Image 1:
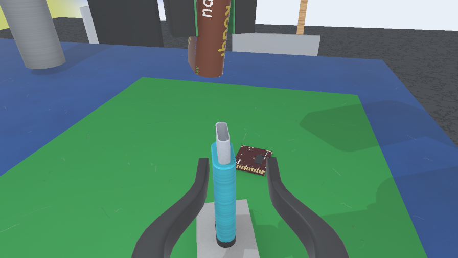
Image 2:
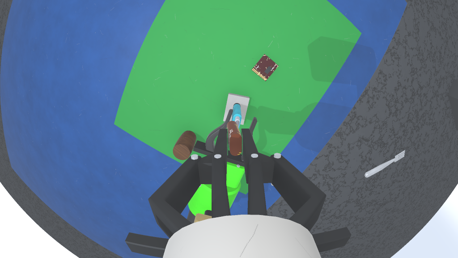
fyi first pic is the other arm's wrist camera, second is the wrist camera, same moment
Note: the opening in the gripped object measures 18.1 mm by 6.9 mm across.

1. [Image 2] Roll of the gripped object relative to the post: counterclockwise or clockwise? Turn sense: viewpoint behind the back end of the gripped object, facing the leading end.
Counterclockwise
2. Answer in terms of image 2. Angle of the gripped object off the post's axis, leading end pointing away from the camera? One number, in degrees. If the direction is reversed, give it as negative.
-1
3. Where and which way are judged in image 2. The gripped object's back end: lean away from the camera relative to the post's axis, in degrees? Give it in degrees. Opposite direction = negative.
1
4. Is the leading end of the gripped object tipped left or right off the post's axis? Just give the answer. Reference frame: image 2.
Left
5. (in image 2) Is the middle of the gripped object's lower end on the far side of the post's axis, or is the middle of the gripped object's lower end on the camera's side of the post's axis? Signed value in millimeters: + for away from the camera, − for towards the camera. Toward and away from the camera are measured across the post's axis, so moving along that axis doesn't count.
-5.4
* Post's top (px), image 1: (222, 131)
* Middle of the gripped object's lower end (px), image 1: (204, 67)
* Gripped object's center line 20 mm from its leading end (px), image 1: (208, 10)
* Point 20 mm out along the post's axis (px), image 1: (221, 87)
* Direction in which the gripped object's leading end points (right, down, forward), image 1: [-0.12, 0.85, 0.51]
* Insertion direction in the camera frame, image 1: [0.01, 0.85, 0.53]
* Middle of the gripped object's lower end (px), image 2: (231, 130)
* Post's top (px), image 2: (236, 125)
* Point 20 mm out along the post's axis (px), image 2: (236, 132)
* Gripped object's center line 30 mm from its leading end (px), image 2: (235, 144)
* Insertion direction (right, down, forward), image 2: [0.01, -0.38, 0.92]
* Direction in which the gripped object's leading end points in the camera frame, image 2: [-0.12, -0.41, 0.91]
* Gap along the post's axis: 26.8 mm
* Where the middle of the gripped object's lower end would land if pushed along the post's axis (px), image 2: (232, 121)
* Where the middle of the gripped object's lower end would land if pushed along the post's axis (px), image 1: (208, 127)
